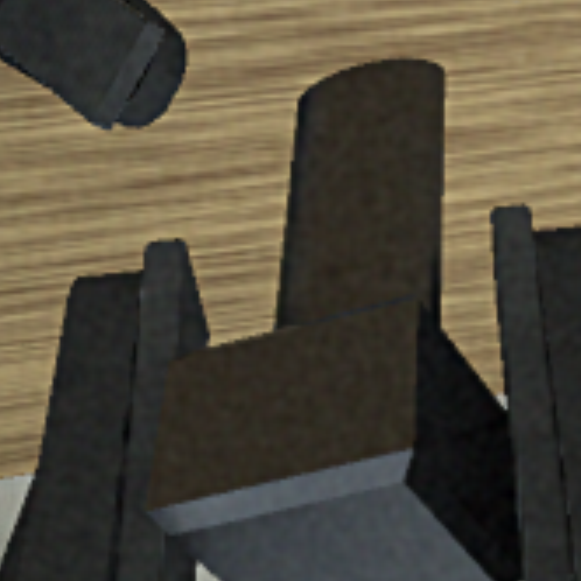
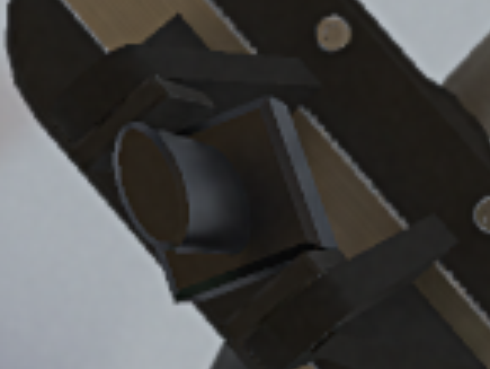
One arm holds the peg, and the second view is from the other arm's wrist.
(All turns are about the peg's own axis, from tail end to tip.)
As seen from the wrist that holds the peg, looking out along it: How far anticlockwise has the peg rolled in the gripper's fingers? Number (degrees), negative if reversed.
20.4
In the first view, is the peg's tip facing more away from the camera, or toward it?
away
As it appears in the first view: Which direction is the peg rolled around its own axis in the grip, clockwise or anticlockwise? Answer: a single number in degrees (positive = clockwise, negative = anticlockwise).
-20.4
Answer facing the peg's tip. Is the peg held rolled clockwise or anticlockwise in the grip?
clockwise
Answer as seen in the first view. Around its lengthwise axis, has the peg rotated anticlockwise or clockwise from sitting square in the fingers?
anticlockwise
